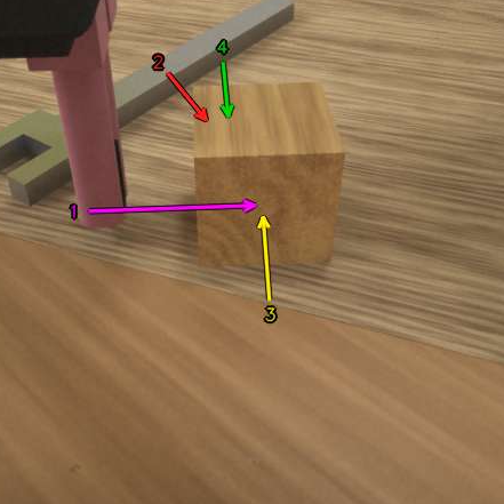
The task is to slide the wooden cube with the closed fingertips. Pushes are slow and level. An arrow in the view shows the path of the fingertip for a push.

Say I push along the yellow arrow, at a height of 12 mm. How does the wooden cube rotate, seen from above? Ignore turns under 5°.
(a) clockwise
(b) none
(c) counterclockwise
b
